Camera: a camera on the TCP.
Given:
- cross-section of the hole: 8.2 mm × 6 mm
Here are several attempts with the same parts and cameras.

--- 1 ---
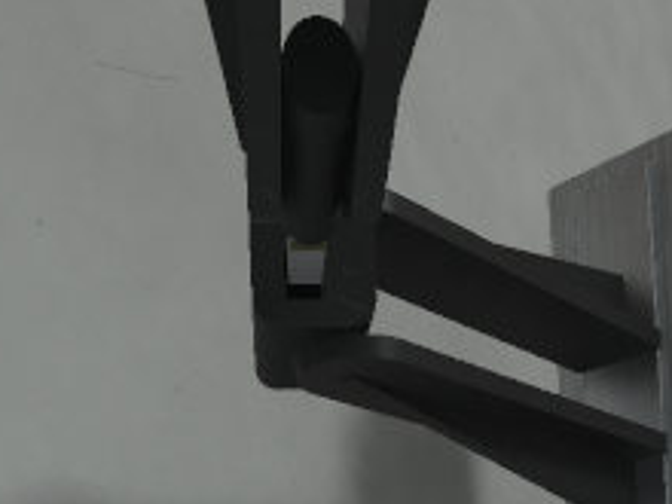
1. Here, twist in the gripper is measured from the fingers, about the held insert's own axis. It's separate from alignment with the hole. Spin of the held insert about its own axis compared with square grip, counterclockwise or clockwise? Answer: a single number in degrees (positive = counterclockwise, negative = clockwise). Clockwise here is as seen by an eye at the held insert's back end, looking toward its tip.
0

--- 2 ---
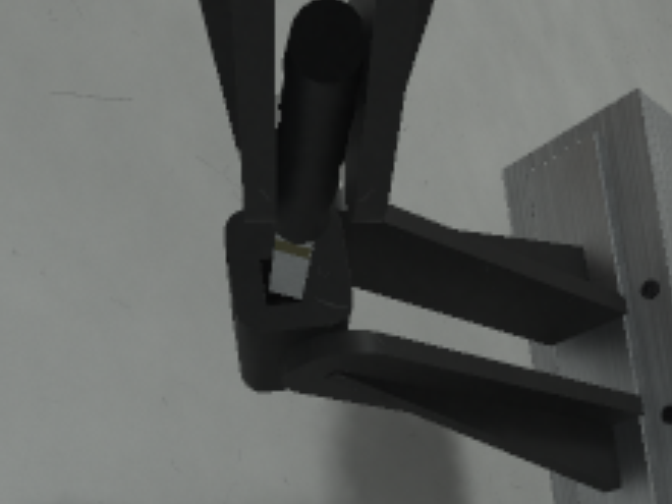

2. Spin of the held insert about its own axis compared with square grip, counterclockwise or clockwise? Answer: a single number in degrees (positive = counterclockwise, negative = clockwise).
-14

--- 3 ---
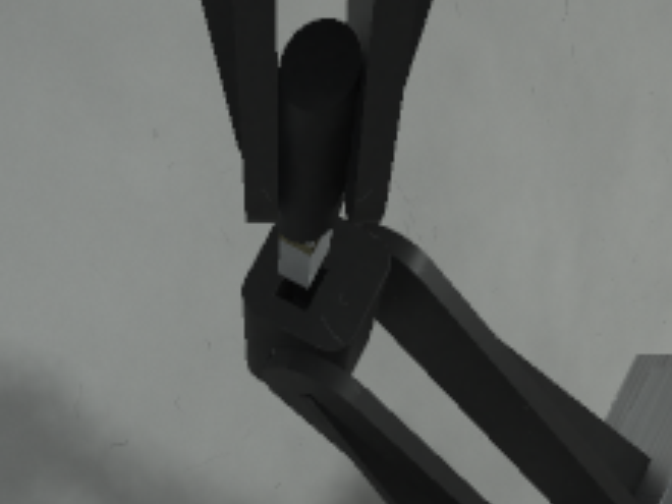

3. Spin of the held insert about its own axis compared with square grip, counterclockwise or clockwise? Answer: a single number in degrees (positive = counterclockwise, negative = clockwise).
-29

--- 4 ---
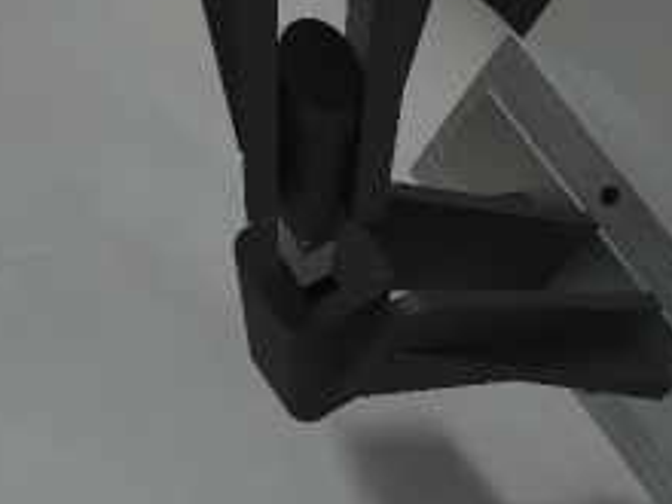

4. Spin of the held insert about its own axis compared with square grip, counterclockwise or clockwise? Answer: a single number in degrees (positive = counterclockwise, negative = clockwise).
28

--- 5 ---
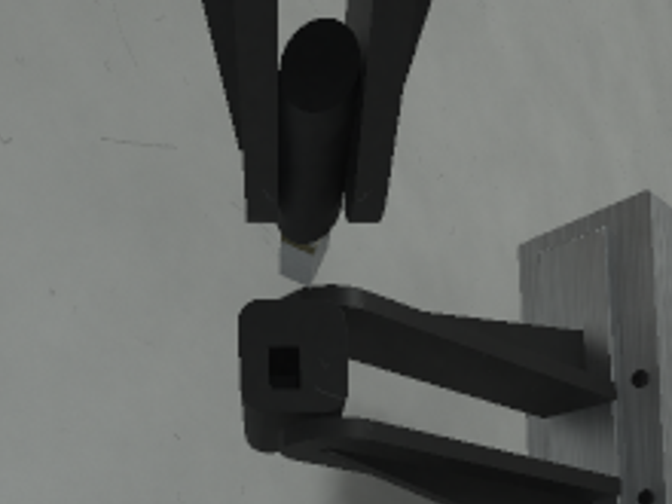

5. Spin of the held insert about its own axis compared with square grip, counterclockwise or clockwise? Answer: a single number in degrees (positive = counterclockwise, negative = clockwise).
-25

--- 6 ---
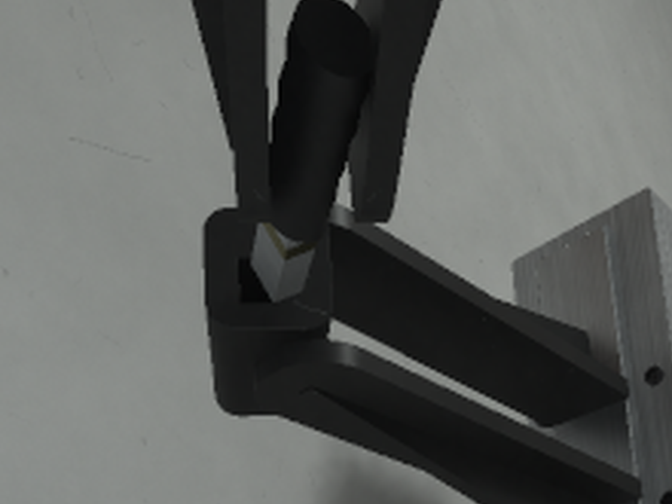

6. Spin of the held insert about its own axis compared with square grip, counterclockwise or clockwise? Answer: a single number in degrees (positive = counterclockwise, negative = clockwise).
27

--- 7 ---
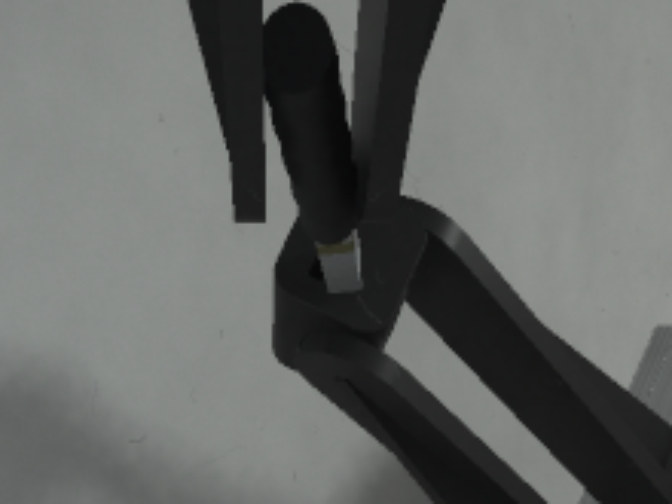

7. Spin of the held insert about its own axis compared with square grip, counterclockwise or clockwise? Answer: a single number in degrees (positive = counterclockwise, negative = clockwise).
-1

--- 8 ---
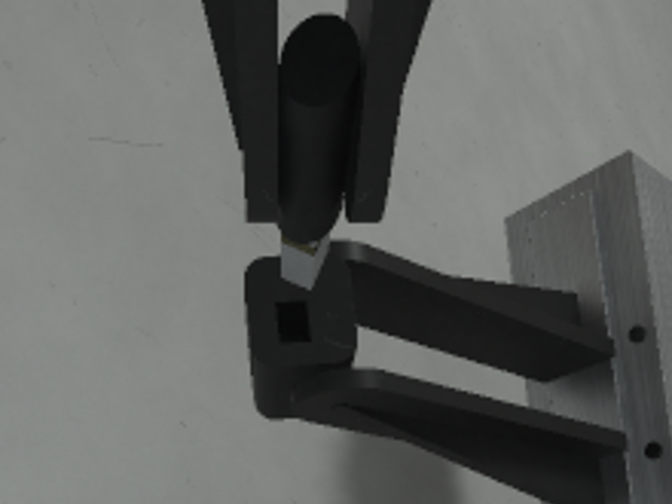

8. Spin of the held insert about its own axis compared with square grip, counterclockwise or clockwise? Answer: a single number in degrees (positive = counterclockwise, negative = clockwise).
-25
